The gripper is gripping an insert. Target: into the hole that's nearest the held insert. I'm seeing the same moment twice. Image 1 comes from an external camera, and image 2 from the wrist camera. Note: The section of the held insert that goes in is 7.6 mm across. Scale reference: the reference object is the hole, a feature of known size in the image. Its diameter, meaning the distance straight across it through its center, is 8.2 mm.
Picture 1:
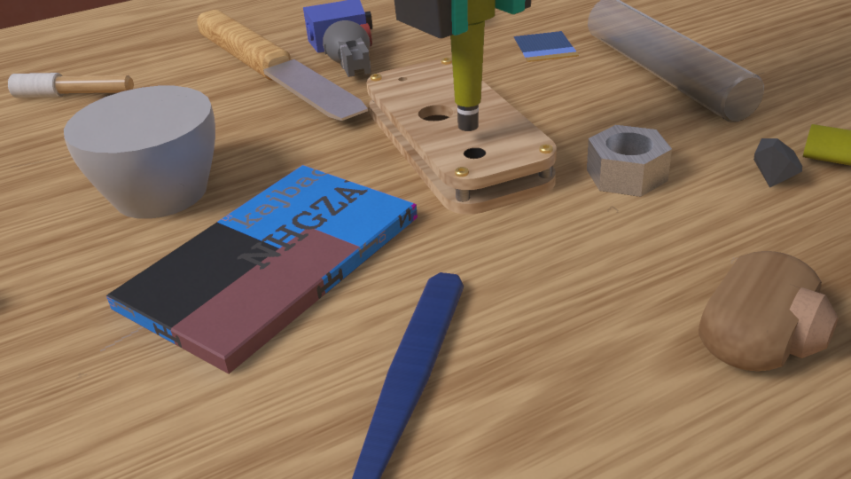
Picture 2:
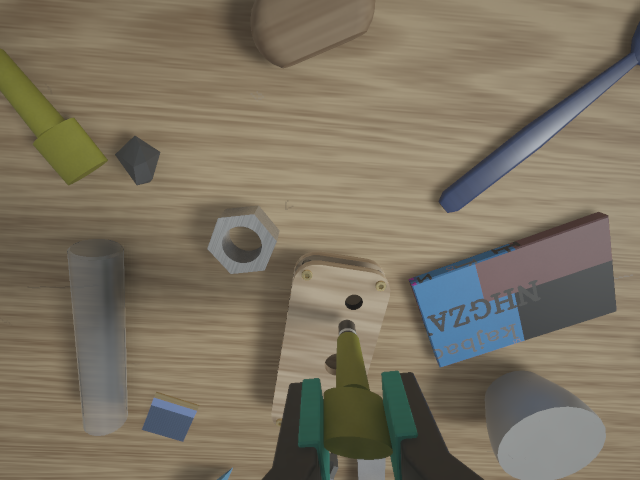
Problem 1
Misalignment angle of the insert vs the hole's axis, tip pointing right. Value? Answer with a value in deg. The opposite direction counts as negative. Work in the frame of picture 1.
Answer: -1
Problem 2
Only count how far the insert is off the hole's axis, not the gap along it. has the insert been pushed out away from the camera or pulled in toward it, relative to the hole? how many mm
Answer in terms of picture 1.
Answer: pushed out away from the camera, 9.3 mm
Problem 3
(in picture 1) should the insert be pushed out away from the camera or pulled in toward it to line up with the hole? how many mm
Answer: pulled in toward the camera, 9.3 mm
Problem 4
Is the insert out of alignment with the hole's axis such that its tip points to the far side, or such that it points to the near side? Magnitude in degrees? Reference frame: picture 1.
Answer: Near side, 1°
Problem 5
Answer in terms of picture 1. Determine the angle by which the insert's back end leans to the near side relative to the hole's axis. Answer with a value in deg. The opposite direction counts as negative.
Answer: -1
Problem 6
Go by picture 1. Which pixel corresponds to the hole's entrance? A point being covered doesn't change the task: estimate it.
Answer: x=474, y=153
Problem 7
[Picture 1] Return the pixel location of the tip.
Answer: x=468, y=126
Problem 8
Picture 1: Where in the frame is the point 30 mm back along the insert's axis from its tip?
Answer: x=467, y=47
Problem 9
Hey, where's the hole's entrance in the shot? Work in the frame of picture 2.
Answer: x=353, y=302
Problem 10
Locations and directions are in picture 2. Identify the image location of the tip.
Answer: x=346, y=326
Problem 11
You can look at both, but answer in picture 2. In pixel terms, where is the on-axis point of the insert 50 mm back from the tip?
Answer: x=355, y=423
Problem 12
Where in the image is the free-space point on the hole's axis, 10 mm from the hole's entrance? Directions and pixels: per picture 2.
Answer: x=356, y=314
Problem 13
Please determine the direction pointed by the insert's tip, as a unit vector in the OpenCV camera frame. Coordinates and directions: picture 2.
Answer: [0.01, -0.38, 0.93]
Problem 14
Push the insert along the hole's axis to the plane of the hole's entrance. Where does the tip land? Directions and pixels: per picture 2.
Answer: x=345, y=318
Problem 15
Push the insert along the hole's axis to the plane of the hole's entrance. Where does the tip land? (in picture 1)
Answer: x=468, y=140
